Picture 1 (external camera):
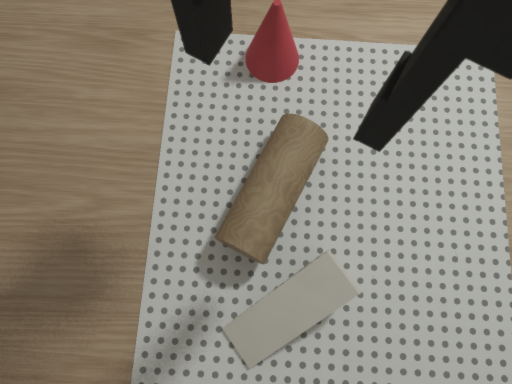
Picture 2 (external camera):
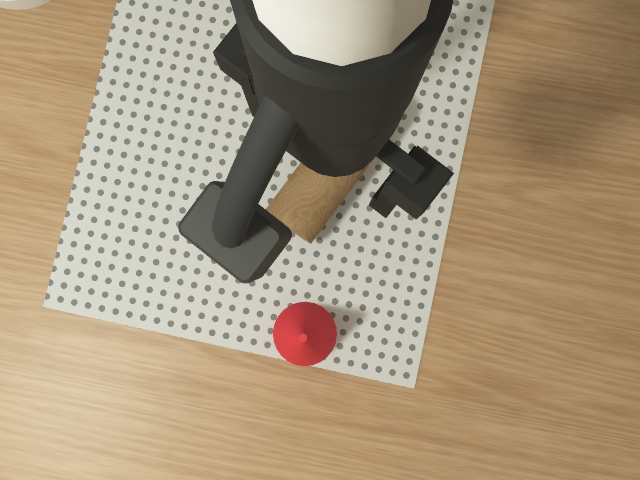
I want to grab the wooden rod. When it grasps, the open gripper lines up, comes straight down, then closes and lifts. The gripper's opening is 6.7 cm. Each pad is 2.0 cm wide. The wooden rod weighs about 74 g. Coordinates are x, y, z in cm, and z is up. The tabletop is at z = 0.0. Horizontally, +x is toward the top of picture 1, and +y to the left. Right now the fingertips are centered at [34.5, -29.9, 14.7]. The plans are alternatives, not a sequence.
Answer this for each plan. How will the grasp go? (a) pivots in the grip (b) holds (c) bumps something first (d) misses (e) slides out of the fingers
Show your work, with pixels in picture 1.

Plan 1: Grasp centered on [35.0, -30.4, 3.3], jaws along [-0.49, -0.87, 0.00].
Open fingertips: [240, 136] and [325, 181]
Their height above the table: 3.3 cm
Way in: clear.
The fingers overlap it by 0.6 cm from their tips.
They meet a corner or a slope.
That's too steep for friction to hold.
Answer: e

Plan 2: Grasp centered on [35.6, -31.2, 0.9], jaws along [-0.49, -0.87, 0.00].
Open fingertips: [252, 140] and [330, 181]
Their height above the table: 0.9 cm
Way in: clear.
The fingers overlap it by 3.0 cm from their tips.
Width at the pads: 3.8 cm
Once gripped, the pads press on it head-on.
Weight: about 74 g
Center of mass: [272, 187], 2.8 cm horizontally from the middle of where it's gripped
The pads can hold that.
Answer: b

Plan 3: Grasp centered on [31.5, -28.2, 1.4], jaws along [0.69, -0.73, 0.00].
Open fingertips: [217, 244] and [285, 181]
Their height above the table: 1.4 cm
Way in: a finger hits the wooden rod at [283, 163].
Answer: c

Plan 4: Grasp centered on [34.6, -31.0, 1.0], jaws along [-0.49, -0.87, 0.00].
Open fingertips: [250, 152] and [329, 194]
Their height above the table: 1.0 cm
Way in: clear.
The fingers overlap it by 2.9 cm from their tips.
Width at the pads: 3.9 cm
Once gripped, the pads press on it head-on.
Weight: about 74 g
Center of mass: [272, 187], 1.9 cm horizontally from the middle of where it's gripped
The pads can hold that.
Answer: b

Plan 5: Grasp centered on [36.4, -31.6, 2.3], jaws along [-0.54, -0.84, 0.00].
Open fingertips: [259, 122] and [338, 168]
Their height above the table: 2.3 cm
Way in: clear.
The fingers overlap it by 1.7 cm from their tips.
Width at the pads: 3.9 cm
Once gripped, the pads press on it about 10° from head-on.
Weight: about 74 g
Center of mass: [272, 187], 3.7 cm horizontally from the middle of where it's gripped
The pads can hold that.
Answer: b

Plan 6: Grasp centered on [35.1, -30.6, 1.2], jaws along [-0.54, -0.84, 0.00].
Open fingertips: [246, 142] and [322, 188]
Their height above the table: 1.2 cm
Way in: clear.
The fingers overlap it by 2.8 cm from their tips.
Width at the pads: 4.0 cm
Once gripped, the pads press on it about 5° from head-on.
Weight: about 74 g
Center of mass: [272, 187], 2.1 cm horizontally from the middle of where it's gripped
The pads can hold that.
Answer: b

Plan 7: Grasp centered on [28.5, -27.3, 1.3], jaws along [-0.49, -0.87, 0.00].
Open fingertips: [197, 231] and [280, 278]
Their height above the table: 1.3 cm
Way in: a finger hits the plastic wedge at [302, 273].
Answer: c

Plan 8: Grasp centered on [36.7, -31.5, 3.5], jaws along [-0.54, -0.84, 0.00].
Open fingertips: [258, 109] and [340, 158]
Their height above the table: 3.5 cm
Way in: clear.
The fingers overlap it by 0.4 cm from their tips.
They meet a corner or a slope.
That's too steep for friction to hold.
Answer: e
